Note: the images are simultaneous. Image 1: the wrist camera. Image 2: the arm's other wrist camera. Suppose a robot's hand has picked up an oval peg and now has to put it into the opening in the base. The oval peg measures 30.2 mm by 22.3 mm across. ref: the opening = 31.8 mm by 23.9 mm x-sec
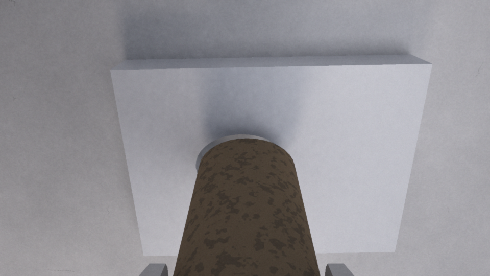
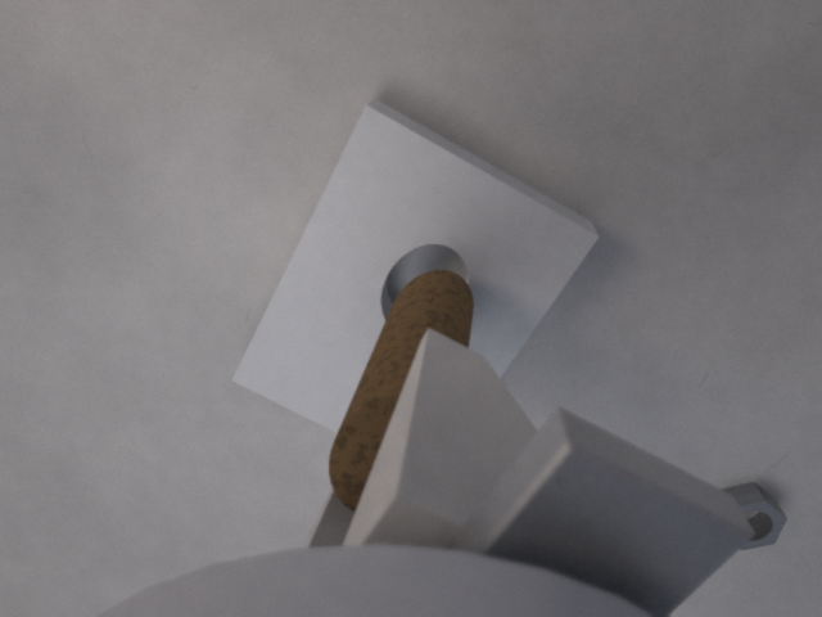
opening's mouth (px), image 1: (241, 166)
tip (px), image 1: (247, 169)
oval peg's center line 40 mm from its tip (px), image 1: (246, 269)
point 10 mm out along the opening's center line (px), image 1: (241, 181)
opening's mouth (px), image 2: (424, 292)
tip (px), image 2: (430, 316)
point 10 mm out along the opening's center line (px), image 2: (421, 306)
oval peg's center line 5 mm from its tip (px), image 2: (428, 323)
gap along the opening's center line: 9.6 mm
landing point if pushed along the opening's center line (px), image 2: (432, 303)
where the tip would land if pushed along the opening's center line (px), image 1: (246, 156)
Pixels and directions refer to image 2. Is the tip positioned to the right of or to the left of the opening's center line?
right
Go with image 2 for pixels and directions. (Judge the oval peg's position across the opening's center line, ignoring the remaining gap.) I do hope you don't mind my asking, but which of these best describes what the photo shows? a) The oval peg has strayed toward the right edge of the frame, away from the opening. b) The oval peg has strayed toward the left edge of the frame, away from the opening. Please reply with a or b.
a
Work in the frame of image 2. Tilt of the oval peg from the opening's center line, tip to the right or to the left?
right
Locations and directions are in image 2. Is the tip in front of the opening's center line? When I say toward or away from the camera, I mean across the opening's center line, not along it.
no
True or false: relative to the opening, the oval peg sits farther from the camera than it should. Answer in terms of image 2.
True
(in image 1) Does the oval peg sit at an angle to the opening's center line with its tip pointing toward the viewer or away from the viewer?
toward
